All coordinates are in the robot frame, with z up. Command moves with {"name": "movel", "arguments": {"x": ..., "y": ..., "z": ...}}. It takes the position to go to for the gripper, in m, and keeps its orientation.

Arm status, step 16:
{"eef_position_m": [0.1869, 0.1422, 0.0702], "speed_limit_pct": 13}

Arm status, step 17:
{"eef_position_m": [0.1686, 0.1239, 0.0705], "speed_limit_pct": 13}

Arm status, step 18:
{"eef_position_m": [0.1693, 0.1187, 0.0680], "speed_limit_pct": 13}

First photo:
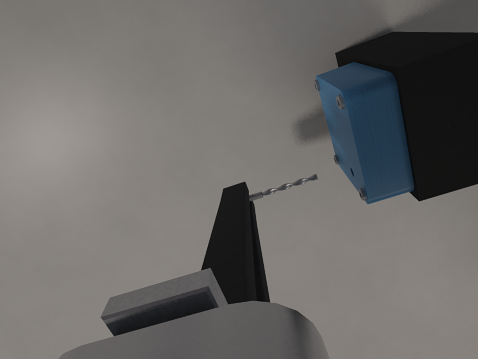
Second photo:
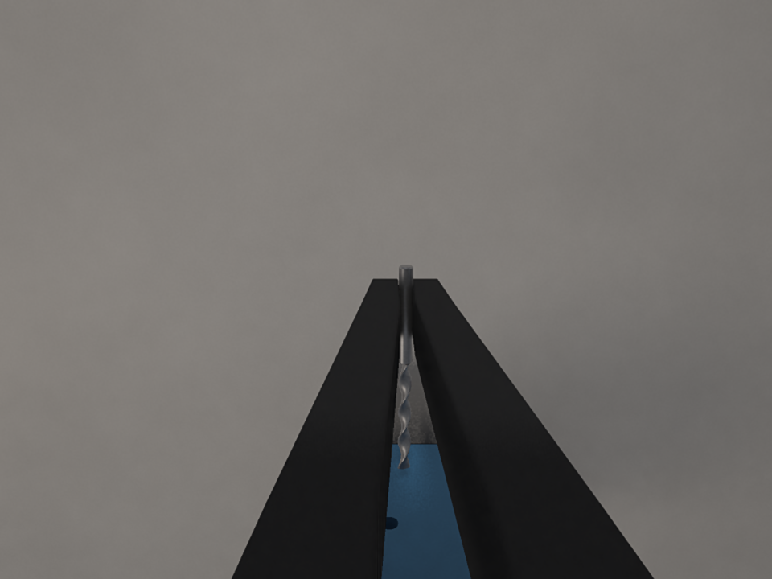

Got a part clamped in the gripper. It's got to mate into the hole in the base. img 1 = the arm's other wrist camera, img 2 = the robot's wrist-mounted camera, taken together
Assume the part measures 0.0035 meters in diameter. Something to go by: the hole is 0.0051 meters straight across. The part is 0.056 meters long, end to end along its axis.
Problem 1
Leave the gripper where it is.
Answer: {"name": "movel", "arguments": {"x": 0.1693, "y": 0.1187, "z": 0.0680}}
